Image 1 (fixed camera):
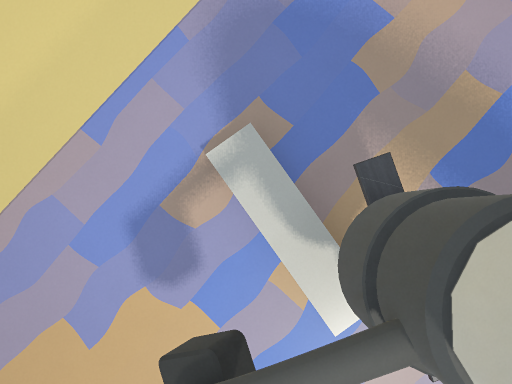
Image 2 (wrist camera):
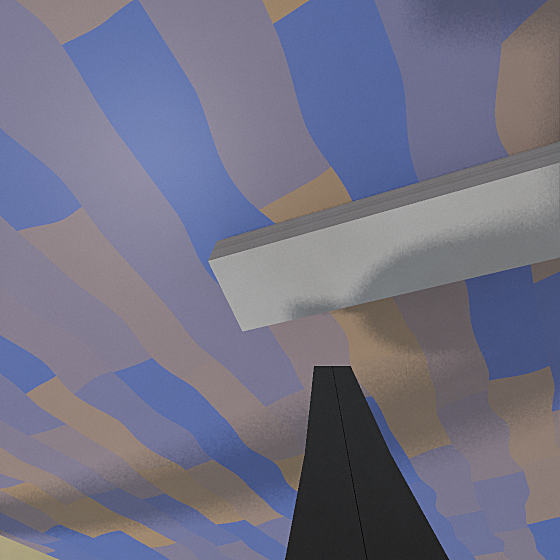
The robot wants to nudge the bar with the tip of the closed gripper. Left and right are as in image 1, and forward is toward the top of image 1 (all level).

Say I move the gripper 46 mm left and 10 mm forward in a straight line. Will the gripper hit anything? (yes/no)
no
